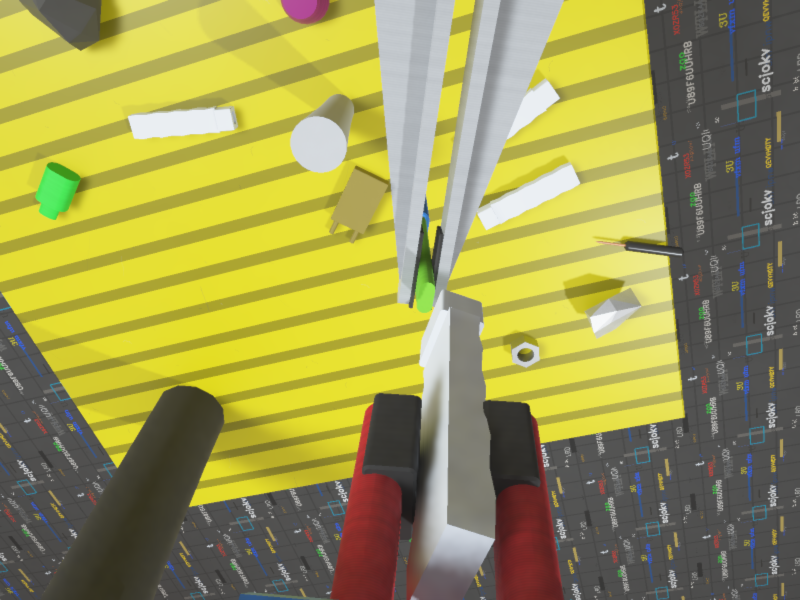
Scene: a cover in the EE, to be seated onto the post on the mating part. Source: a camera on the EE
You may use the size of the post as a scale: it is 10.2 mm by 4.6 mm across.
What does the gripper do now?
Tilt the cover's tail end 4° right and 6° away from the camera, pivoting on its leading end. Roll it 11° counterclockwise, as seen from its tail end. Move the cover 6 mm left and 2 mm toward the camera. Then guide it straight on.
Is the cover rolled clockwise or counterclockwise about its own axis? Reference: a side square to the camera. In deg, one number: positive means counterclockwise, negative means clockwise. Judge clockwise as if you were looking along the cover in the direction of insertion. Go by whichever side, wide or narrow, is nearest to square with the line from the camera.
-20
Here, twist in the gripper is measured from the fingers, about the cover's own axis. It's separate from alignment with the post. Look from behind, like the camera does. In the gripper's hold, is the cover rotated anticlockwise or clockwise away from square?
It's rotated clockwise by 17 degrees.
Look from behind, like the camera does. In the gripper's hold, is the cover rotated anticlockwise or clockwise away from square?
It's rotated clockwise by 17 degrees.
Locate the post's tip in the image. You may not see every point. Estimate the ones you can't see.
(425, 298)
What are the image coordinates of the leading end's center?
(451, 322)
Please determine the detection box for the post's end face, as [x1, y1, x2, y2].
[416, 282, 435, 313]
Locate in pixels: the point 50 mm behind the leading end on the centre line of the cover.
(450, 429)
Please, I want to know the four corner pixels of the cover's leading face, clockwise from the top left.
(442, 288), (482, 301), (460, 354), (420, 341)
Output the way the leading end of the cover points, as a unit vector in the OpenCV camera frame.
[0.08, -0.41, 0.91]
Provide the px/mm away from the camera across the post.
3.0
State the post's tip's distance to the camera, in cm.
18.6 cm
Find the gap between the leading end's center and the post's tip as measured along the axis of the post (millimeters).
11 mm
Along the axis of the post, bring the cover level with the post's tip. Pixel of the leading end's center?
(448, 302)
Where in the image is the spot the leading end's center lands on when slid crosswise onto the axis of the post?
(427, 318)
